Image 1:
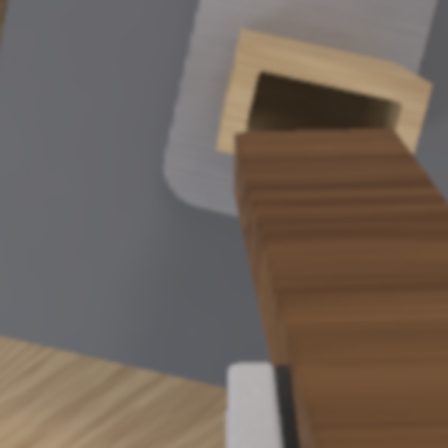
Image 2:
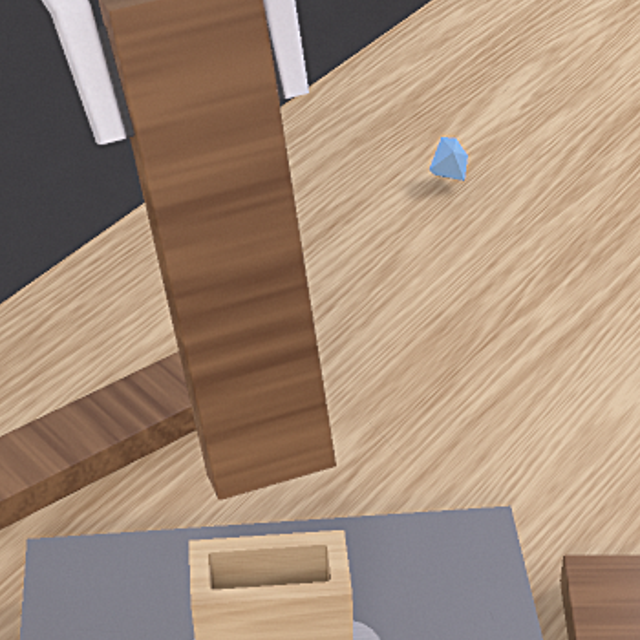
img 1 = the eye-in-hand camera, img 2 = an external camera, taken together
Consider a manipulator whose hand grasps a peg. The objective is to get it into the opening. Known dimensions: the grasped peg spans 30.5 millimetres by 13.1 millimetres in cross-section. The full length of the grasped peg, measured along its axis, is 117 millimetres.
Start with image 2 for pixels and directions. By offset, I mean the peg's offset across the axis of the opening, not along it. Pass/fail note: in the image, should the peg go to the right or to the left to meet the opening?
To the left

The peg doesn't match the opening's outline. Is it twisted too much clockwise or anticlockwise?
anticlockwise

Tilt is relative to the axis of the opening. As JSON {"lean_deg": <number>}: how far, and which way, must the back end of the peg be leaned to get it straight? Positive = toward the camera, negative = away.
{"lean_deg": 7}

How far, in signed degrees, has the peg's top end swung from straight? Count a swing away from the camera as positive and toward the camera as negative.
+7°

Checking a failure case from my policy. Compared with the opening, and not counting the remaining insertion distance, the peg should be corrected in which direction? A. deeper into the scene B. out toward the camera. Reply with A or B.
B

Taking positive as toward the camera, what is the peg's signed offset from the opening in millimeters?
-6.1 mm

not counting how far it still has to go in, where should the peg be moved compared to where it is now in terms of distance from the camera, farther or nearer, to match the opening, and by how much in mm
nearer, 6.1 mm

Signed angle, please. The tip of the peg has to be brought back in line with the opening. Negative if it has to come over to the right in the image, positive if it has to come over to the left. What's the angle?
6°

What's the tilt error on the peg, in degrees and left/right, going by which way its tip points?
6° right
